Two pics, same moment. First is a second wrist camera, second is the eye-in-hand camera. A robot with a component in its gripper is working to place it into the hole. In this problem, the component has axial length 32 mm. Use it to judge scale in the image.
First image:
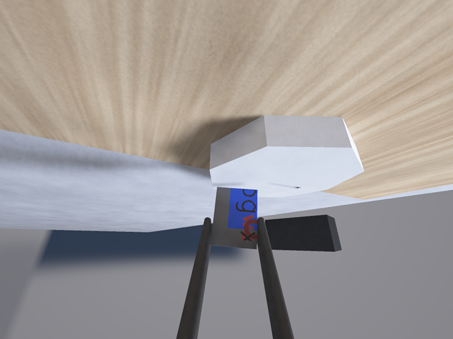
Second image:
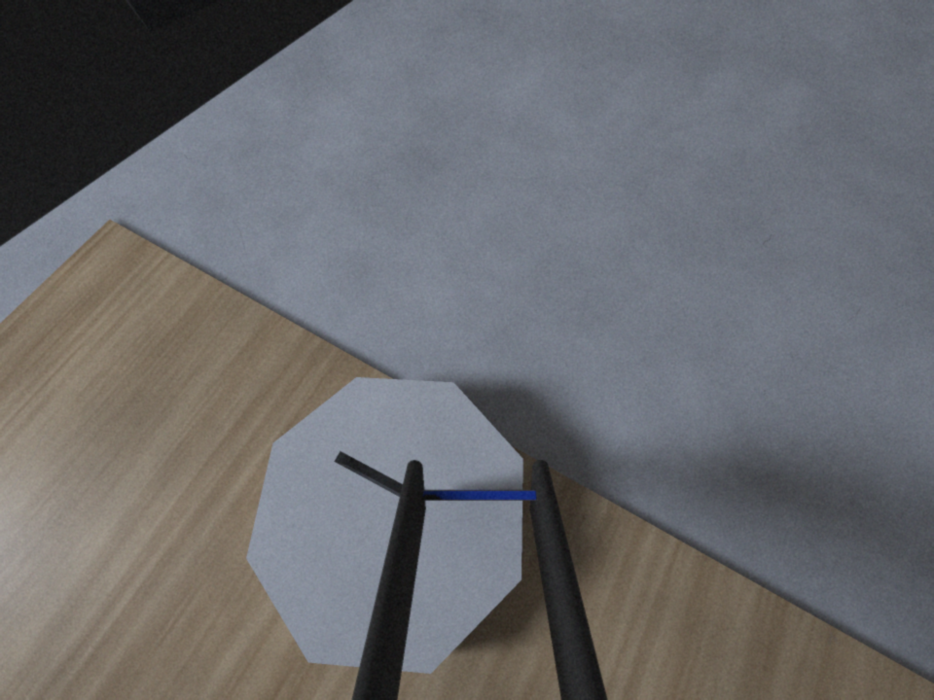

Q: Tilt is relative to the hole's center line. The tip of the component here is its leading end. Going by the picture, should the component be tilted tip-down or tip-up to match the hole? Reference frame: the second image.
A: tip-down
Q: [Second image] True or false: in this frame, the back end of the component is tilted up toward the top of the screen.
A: False
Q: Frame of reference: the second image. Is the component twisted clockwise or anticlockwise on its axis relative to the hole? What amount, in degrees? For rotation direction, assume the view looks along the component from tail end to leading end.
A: 26° anticlockwise
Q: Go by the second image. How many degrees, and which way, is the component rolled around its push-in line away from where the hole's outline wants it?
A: 26° counterclockwise.
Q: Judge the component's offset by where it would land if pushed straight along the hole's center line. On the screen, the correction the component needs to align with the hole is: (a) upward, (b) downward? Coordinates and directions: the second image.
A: (a) upward
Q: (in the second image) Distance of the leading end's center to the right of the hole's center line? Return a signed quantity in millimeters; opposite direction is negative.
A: 29.4
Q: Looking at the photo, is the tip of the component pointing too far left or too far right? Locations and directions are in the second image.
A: It's pointing too far left.
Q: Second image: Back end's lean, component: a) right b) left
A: a
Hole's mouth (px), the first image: (283, 185)
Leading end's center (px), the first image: (237, 188)
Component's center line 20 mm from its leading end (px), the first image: (234, 223)
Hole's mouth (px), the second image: (372, 475)
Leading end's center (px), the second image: (470, 493)
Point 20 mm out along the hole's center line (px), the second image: (352, 470)
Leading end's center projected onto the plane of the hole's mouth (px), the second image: (471, 493)
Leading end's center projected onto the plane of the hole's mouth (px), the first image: (237, 183)
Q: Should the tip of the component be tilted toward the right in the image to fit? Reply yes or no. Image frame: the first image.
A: no
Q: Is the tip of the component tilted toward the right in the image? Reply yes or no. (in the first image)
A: yes
